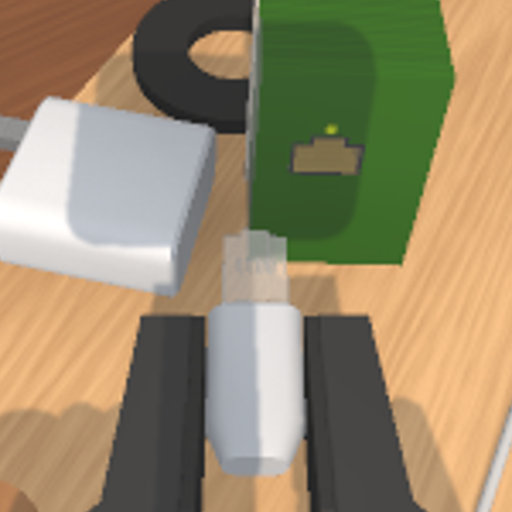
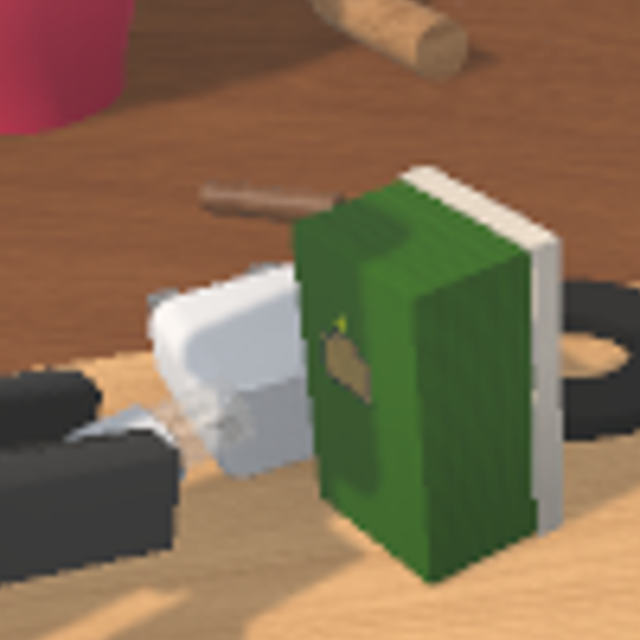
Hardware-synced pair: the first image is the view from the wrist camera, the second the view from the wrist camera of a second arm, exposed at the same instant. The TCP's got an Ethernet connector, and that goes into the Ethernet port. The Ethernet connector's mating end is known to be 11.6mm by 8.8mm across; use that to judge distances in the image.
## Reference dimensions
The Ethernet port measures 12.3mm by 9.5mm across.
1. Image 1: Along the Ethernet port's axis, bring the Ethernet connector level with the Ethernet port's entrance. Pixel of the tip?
(254, 183)
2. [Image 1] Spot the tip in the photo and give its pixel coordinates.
(254, 245)
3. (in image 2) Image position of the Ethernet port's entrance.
(347, 368)
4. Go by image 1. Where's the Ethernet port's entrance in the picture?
(326, 159)
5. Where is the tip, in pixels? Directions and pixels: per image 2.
(235, 406)
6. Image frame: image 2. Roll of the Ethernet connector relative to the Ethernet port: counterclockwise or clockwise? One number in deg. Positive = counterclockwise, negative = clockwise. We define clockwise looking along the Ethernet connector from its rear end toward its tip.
2
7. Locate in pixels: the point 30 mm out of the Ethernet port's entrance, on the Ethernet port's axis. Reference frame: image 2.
(193, 436)
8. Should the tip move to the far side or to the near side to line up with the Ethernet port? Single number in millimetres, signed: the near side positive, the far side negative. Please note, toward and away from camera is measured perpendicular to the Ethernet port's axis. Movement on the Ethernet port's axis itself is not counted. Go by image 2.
15.4
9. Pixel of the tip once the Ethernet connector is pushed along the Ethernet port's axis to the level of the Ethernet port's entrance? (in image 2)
(307, 375)
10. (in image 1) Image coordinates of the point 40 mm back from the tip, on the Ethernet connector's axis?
(255, 457)
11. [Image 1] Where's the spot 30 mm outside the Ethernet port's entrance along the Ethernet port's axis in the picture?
(336, 294)
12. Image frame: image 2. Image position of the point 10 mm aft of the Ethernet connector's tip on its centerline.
(185, 430)
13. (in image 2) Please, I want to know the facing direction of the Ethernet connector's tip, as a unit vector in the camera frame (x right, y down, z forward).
[0.81, -0.44, 0.38]
